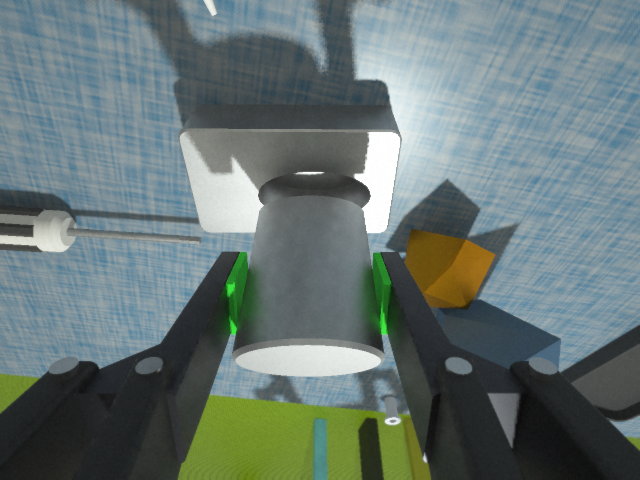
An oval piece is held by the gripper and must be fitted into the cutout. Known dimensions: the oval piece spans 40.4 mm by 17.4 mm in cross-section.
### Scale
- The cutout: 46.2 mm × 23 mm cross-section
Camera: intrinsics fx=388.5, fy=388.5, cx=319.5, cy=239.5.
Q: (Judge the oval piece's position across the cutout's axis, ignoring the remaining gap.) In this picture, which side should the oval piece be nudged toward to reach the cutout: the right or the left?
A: It should be nudged toward the right.
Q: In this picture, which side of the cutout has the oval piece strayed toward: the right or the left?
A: It has strayed toward the left.
